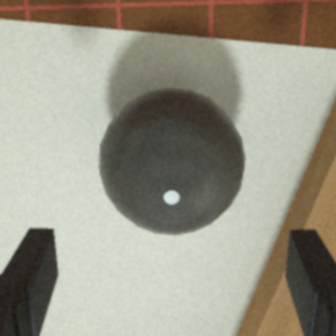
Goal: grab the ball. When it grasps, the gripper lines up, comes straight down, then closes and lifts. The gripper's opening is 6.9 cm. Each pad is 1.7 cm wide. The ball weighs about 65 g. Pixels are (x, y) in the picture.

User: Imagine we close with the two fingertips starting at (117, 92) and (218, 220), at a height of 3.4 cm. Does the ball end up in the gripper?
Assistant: Yes
